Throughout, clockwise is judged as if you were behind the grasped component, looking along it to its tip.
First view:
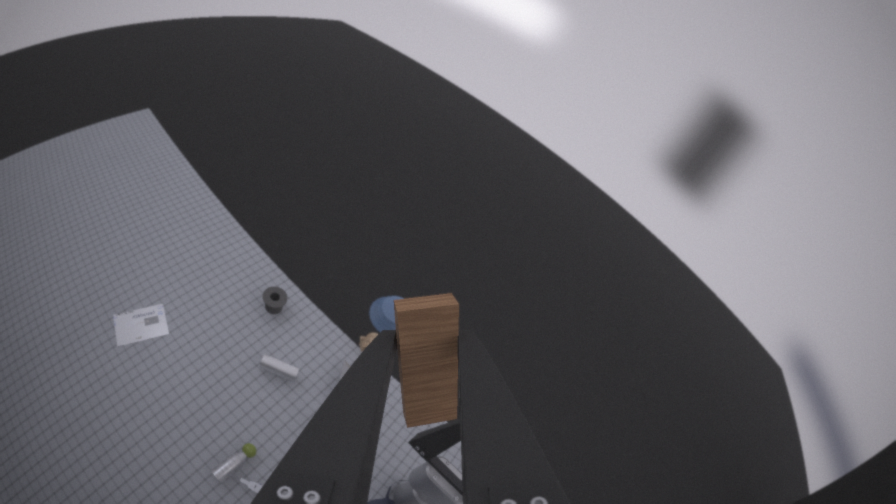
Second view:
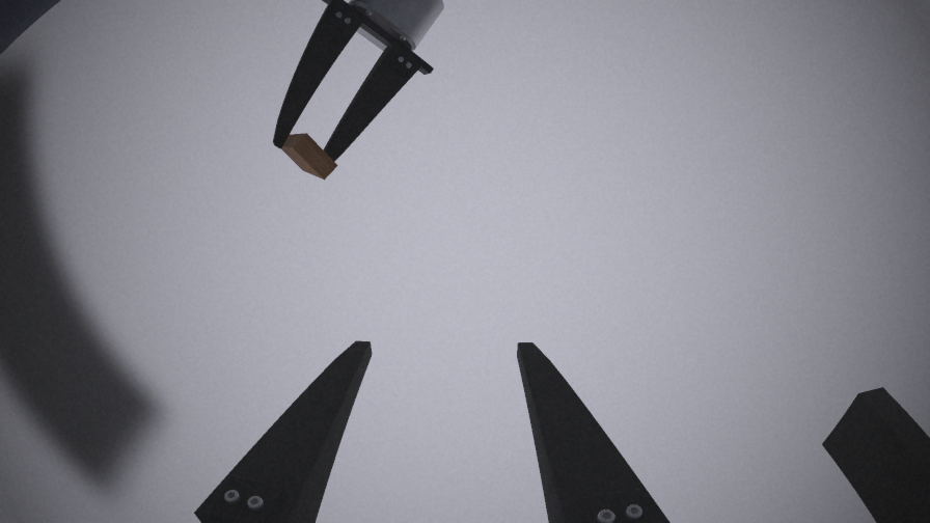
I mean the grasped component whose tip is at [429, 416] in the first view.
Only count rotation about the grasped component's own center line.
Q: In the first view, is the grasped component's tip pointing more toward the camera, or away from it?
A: Away

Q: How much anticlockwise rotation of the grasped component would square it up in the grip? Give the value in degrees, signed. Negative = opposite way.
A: -16
